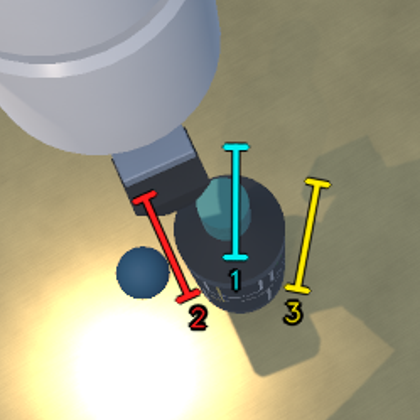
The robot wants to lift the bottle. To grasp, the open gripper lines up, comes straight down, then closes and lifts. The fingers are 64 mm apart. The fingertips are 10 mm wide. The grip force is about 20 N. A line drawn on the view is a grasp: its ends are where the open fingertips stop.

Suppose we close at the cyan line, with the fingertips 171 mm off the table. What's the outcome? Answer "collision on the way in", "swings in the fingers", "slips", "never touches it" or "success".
success
